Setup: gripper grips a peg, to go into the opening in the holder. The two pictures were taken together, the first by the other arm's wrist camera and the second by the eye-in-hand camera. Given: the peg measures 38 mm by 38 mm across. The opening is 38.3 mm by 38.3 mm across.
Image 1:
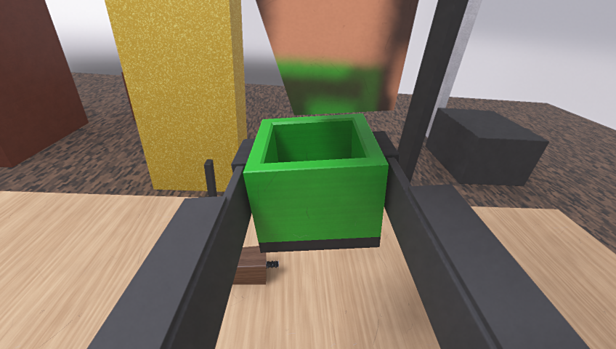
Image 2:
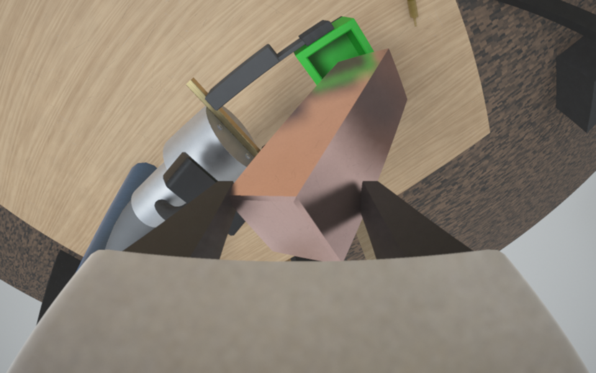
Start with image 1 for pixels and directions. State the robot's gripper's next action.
Tilt the peg's rear end 4° to the right and 35° further from the camera, pivoting on its leading end. Twist it 7° anticlockwise, as seen from its rear end. Shift the peg 13 mm to the left and 11 mm nearer to the camera. Then guide it straight in.
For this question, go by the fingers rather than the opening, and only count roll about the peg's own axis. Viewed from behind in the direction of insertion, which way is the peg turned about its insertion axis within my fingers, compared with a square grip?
Anticlockwise
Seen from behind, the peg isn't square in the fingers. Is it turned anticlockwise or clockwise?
anticlockwise
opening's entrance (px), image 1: (313, 137)
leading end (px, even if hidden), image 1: (342, 76)
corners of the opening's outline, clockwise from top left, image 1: (273, 123), (352, 118), (367, 156), (262, 162)
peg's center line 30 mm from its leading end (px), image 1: (339, 9)
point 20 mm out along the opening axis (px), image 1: (310, 90)
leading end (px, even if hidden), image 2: (373, 79)
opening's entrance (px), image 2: (343, 64)
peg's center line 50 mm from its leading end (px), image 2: (350, 117)
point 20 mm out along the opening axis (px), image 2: (350, 70)
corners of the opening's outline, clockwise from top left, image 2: (307, 57), (351, 29), (376, 71), (335, 97)
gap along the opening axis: 22 mm
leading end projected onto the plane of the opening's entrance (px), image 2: (364, 71)
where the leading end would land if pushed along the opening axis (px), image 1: (342, 125)
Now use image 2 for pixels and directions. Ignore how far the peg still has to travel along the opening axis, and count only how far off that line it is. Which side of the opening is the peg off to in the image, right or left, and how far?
Right, 16 mm
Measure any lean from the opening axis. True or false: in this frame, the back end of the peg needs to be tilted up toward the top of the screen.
True
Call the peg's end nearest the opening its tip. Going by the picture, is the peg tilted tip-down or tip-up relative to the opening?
tip-up
